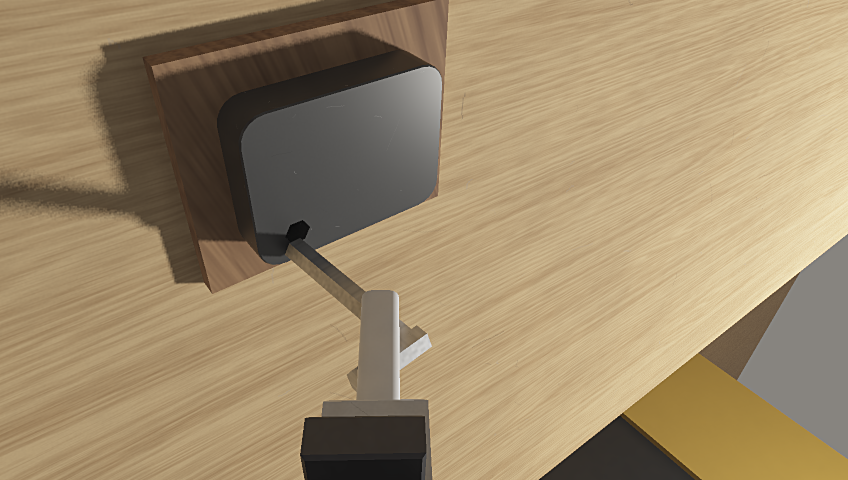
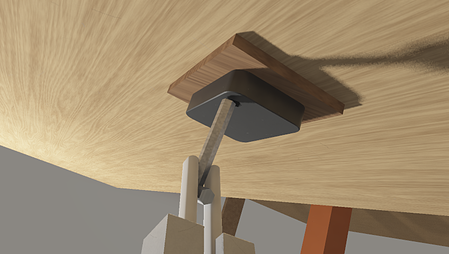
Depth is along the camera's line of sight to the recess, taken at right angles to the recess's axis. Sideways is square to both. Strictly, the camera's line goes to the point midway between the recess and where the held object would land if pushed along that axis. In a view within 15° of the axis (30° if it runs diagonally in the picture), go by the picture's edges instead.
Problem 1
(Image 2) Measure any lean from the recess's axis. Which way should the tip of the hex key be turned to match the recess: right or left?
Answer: Left

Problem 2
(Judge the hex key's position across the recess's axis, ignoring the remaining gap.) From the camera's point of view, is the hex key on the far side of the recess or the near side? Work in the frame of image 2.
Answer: The near side

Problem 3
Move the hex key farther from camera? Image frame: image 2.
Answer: Yes

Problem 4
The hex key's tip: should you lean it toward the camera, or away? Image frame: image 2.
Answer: away

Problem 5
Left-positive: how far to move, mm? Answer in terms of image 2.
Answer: -3 mm

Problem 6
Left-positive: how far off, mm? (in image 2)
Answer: 3 mm

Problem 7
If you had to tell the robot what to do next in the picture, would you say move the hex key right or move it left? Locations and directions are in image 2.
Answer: I'd say move it right.
